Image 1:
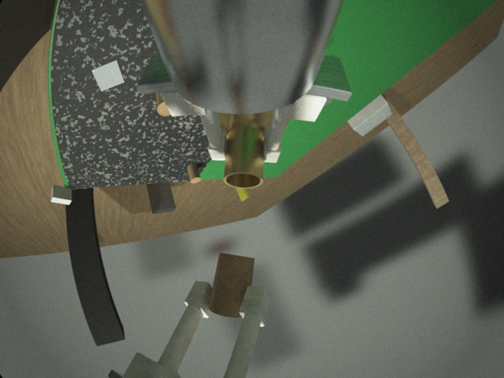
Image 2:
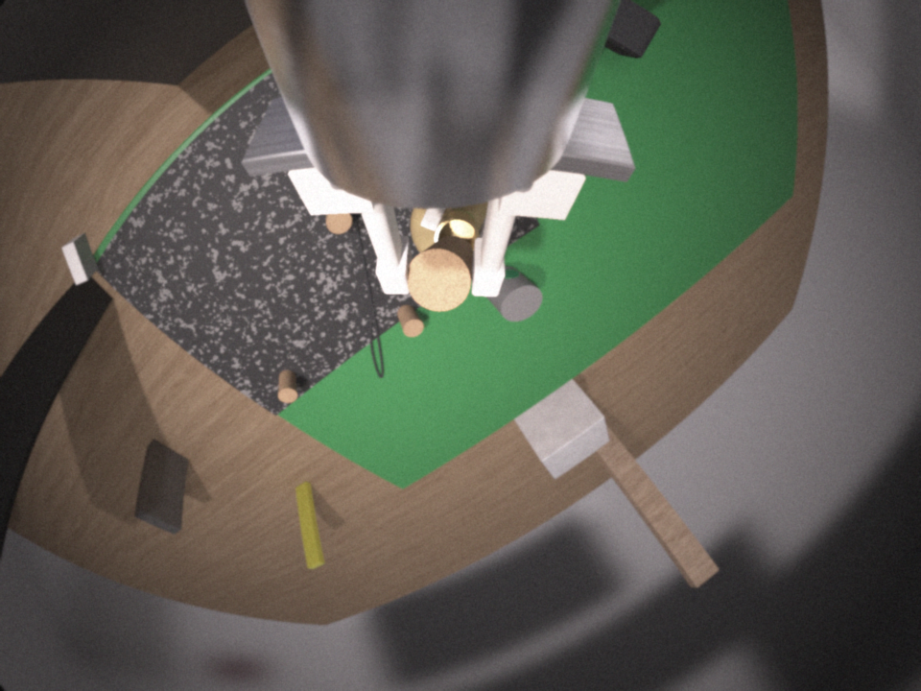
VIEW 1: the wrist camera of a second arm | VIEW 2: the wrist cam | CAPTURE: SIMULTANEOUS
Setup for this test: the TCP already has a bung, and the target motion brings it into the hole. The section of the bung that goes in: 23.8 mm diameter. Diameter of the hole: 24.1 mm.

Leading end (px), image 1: (237,255)
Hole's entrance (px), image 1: (243,181)
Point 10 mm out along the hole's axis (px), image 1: (242,194)
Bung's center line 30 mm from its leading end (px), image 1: (230,300)
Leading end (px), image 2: (452,258)
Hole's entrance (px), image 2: (457,239)
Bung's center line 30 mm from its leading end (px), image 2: (441,275)
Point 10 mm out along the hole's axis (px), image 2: (457,242)
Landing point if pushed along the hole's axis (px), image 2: (453,239)
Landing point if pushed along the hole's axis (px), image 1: (240,181)
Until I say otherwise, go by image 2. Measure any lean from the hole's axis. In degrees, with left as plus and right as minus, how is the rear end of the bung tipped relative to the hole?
+8°
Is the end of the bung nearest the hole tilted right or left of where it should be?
right
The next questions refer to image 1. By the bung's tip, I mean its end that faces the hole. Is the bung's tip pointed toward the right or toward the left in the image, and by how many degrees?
Toward the right, 7°
